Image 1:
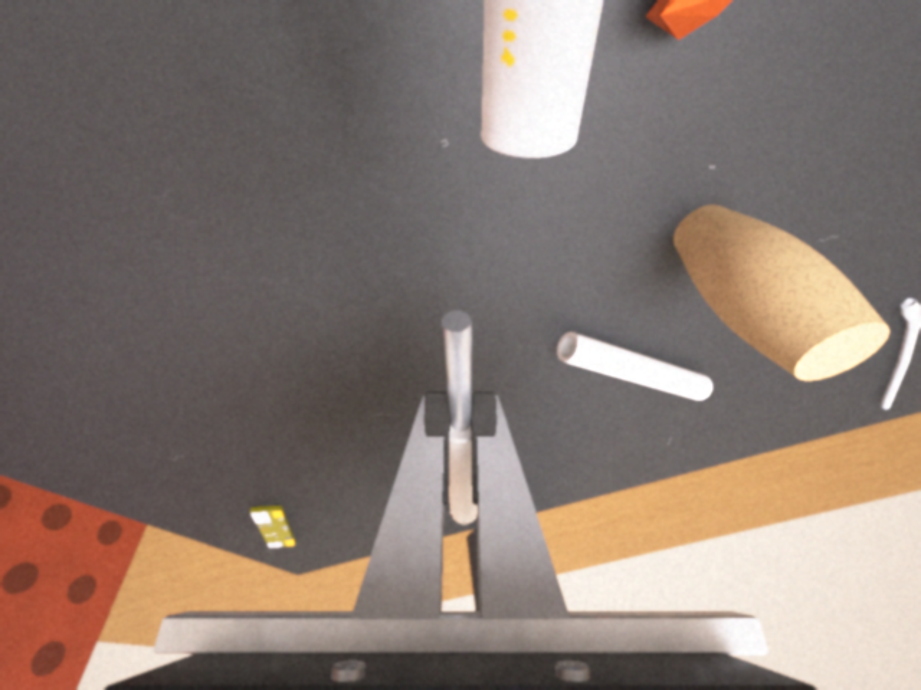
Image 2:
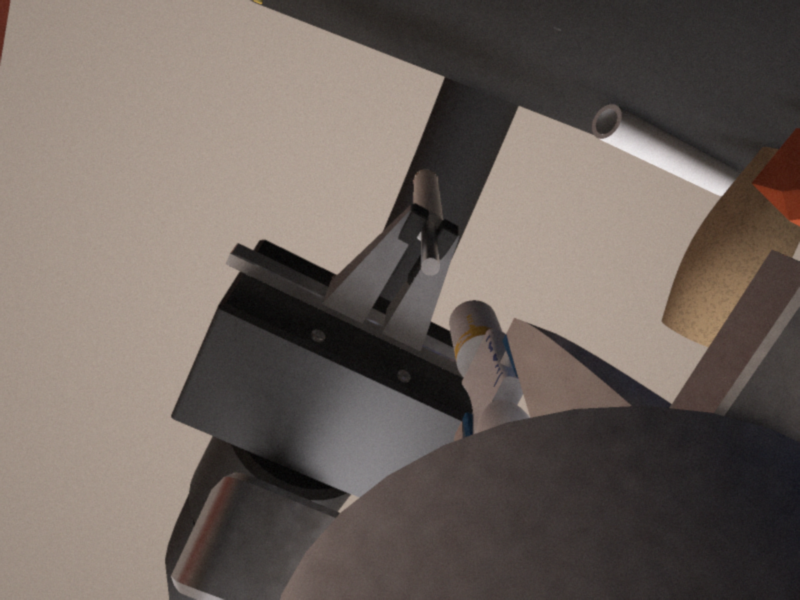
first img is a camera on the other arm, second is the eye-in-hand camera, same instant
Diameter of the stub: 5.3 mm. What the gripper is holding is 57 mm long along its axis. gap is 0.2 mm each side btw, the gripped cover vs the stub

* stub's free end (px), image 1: (456, 321)
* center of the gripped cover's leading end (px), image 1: (528, 139)
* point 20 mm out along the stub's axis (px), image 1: (452, 225)
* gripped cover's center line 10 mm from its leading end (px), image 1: (538, 36)
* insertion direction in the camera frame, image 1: [0.02, 0.63, 0.78]
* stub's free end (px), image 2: (430, 266)
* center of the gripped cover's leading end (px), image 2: (472, 322)
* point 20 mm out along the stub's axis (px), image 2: (432, 294)
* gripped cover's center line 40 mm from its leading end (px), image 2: (499, 410)
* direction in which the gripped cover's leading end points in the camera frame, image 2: [0.00, -0.36, 0.93]
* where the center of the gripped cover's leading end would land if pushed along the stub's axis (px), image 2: (463, 276)
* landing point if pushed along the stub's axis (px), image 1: (509, 311)
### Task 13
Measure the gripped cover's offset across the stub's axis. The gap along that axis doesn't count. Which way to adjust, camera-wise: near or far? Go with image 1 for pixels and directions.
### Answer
Near.
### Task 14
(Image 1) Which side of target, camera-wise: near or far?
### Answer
Far.
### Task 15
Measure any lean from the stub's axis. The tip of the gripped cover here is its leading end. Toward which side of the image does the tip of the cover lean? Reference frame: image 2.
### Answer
Left
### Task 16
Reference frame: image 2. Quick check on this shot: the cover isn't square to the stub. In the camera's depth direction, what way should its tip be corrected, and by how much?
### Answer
Toward the camera, 2°
